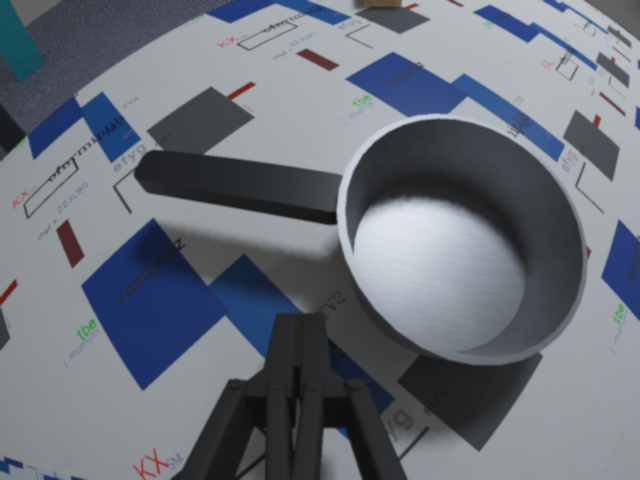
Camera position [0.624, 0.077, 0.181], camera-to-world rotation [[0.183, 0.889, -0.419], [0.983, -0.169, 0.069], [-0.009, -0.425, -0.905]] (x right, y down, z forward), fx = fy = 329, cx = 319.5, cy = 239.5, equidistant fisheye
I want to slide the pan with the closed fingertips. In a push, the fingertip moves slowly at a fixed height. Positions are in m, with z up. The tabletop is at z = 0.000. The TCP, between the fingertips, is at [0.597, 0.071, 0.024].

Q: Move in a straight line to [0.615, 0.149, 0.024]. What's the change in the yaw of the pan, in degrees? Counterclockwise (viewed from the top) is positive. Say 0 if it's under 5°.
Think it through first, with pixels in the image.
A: The push goes from [301, 331] to [460, 333].
In the image, it goes mostly right.
The center of mass is at [443, 243].
The push's line passes below the center of mass.
Pushing right, below the center of mass, turns it counterclockwise.
Answer: 31

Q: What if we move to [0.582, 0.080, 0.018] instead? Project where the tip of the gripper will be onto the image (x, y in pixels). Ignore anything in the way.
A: [314, 301]

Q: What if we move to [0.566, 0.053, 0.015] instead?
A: [259, 283]

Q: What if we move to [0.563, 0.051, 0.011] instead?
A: [256, 281]

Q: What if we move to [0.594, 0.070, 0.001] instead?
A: [300, 333]

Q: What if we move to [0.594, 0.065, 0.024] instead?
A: [287, 326]

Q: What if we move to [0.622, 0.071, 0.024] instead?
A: [310, 381]
